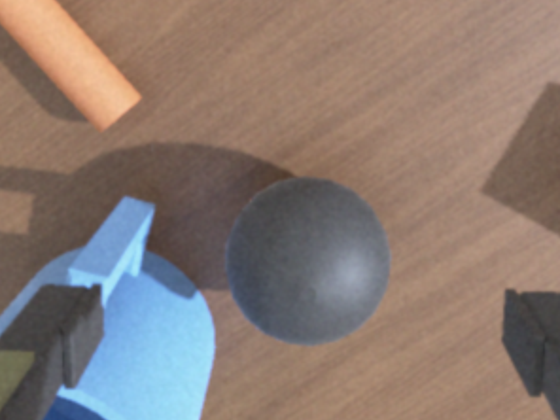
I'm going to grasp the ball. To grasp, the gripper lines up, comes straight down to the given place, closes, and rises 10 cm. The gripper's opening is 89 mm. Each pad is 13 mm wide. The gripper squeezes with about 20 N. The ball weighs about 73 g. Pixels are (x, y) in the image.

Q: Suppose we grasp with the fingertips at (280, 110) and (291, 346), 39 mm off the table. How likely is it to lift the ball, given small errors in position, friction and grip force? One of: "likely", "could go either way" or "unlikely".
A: could go either way
